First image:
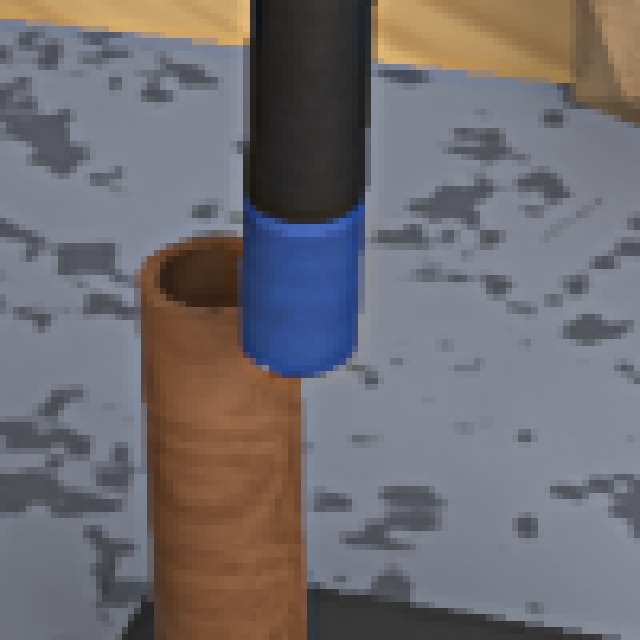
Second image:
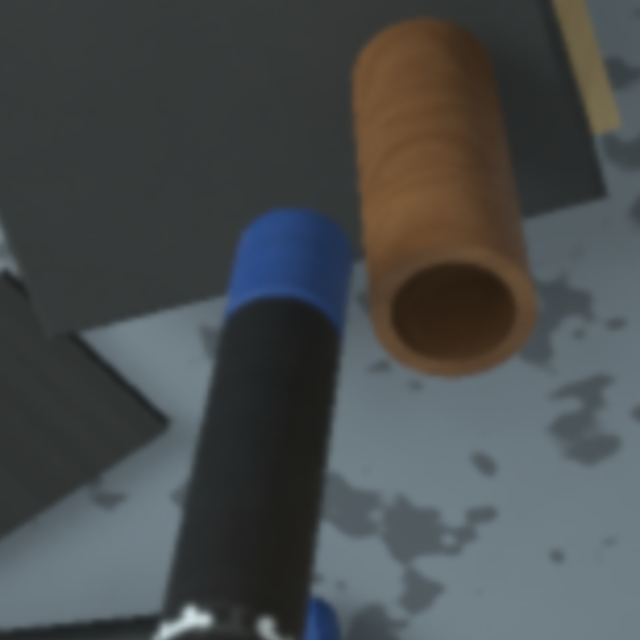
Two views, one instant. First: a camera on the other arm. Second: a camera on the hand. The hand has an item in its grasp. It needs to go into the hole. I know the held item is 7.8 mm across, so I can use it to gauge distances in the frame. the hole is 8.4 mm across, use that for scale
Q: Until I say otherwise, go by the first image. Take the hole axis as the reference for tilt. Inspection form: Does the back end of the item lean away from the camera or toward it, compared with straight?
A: The back end leans 5° toward the camera.

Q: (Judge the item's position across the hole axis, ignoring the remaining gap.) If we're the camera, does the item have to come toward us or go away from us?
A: away from us

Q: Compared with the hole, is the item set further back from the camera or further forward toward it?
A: Further forward

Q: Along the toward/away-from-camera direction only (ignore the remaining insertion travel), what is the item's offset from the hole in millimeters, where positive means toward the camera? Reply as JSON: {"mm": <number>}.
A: {"mm": 10.7}

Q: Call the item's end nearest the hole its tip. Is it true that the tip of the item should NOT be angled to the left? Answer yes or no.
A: yes

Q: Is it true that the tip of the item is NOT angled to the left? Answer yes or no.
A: no

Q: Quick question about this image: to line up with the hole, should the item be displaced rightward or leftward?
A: It should be displaced leftward.

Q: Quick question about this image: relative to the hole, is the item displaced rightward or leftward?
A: It's displaced rightward.
